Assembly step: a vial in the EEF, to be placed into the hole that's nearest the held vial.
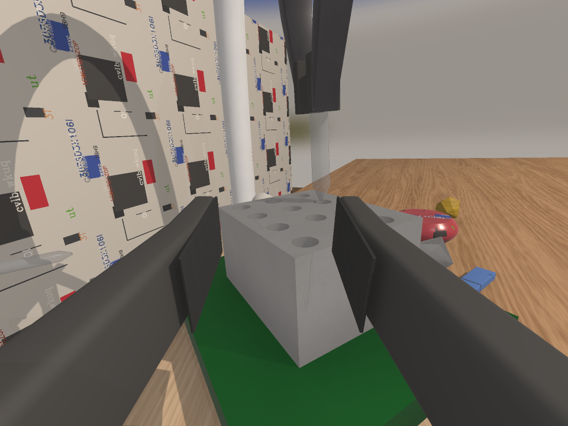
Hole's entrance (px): [322, 201]
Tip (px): [321, 200]
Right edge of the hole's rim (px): [331, 201]
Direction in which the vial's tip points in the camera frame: [0.08, 0.95, 0.32]
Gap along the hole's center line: 1.1 mm
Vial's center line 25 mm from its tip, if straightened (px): [321, 168]
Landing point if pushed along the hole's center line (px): [321, 201]
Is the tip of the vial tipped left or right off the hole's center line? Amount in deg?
1° right
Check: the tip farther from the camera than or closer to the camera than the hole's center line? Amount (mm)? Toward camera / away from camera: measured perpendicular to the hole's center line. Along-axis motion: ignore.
Unclear from this view: somewhere between 7.0 mm closer and 6.0 mm farther. A closer look or another angle would help.
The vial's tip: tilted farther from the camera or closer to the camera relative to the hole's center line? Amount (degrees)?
2° farther
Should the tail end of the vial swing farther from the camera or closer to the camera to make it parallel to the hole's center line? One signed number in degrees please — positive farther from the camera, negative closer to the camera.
2
